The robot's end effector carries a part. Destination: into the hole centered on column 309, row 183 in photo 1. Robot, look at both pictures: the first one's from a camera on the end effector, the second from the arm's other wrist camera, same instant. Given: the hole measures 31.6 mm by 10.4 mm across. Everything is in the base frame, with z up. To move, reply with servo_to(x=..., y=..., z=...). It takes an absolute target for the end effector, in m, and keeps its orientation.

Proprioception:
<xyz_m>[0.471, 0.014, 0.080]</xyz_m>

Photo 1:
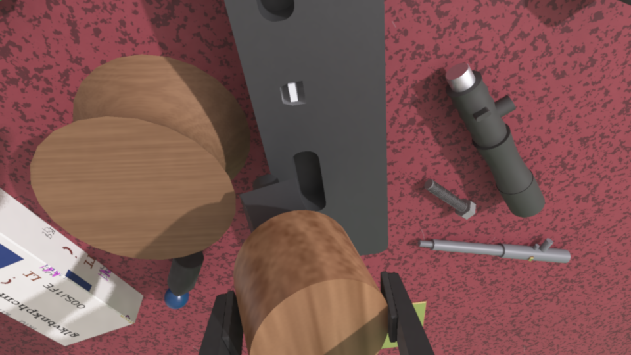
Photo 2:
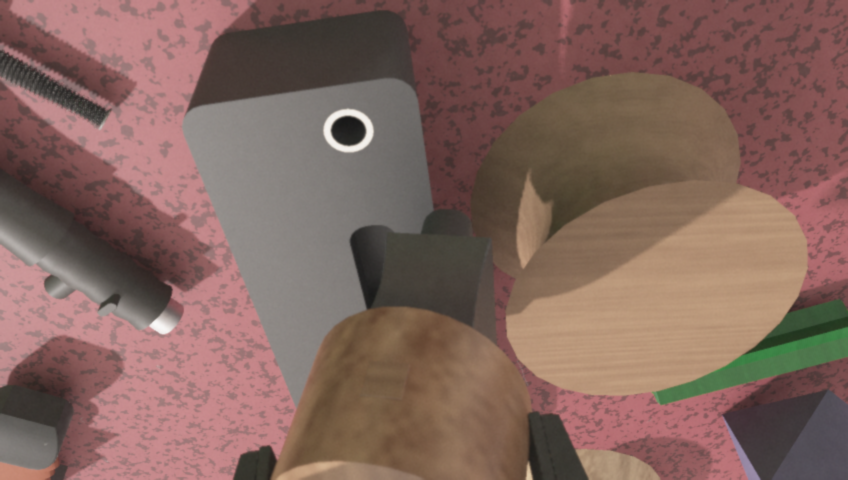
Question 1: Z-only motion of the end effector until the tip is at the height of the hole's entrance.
servo_to(x=0.471, y=0.014, z=0.077)
